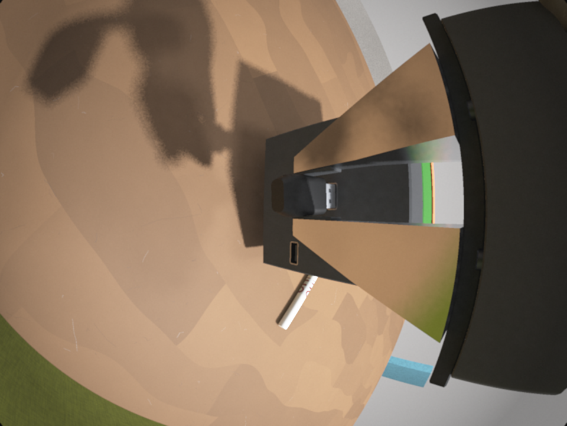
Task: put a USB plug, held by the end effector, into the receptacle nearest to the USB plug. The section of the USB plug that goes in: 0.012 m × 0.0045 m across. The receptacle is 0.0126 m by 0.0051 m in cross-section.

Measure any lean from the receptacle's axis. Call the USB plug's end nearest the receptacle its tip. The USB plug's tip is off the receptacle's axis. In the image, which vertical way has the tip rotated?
Up
